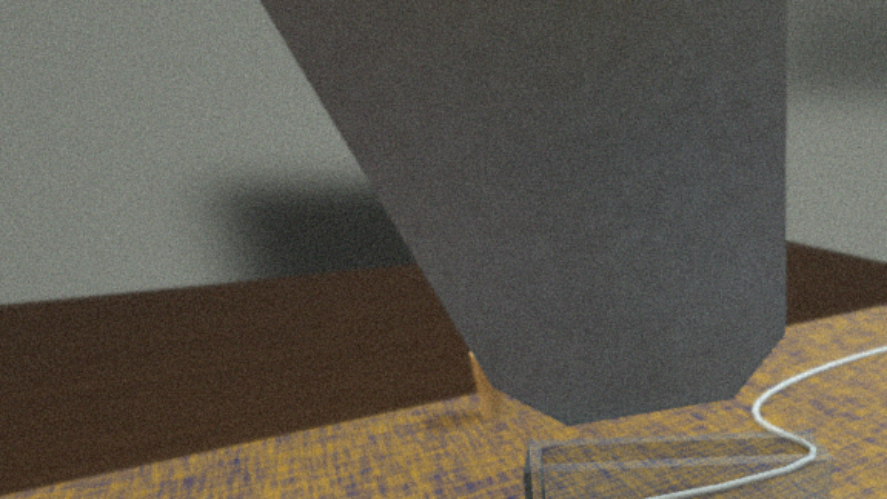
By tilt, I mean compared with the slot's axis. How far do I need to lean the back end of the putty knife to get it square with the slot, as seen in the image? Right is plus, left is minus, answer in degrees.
10°

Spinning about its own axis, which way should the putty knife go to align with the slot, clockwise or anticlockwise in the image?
It should go anticlockwise.

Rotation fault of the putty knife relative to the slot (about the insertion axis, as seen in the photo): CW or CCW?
CW

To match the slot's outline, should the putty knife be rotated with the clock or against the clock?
against

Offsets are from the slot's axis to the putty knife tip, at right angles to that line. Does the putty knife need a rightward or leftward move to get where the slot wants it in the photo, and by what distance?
Rightward, 2.9 mm

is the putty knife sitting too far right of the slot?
no

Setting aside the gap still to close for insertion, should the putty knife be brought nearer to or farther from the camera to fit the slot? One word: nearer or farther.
farther

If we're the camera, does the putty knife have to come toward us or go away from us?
away from us

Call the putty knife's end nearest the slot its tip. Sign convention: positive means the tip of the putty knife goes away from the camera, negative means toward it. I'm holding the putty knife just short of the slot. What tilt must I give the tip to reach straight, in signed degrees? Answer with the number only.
-28
